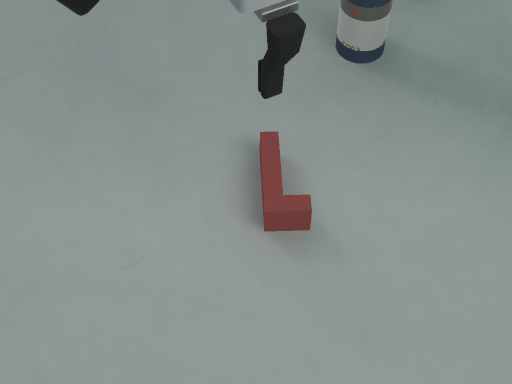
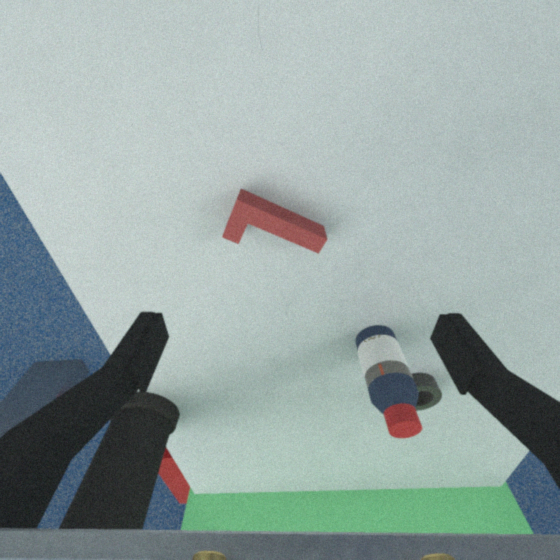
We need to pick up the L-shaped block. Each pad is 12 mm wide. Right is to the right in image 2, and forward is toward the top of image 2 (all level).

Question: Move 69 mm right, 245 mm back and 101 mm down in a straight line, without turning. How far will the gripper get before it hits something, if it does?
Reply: About 175 mm
